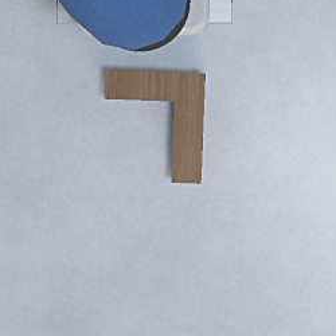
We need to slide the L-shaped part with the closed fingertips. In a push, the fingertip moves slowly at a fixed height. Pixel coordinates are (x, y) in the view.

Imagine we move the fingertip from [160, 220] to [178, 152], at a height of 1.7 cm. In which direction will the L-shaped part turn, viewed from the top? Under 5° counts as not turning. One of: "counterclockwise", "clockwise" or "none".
counterclockwise
